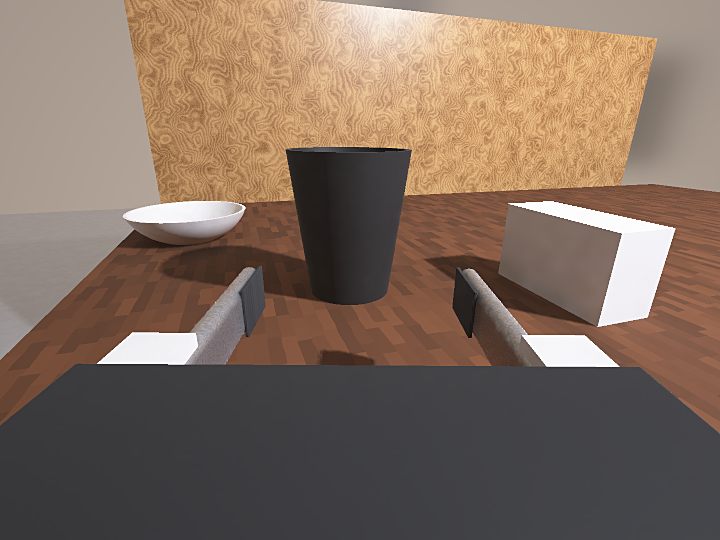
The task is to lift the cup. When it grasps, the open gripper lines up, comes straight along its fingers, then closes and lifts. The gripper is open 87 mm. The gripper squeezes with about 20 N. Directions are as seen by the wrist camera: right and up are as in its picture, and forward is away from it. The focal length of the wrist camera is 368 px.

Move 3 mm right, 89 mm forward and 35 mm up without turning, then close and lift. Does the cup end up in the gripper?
No.

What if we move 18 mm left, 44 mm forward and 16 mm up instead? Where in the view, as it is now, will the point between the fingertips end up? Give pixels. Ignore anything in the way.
(327, 255)

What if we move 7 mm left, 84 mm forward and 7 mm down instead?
(348, 291)
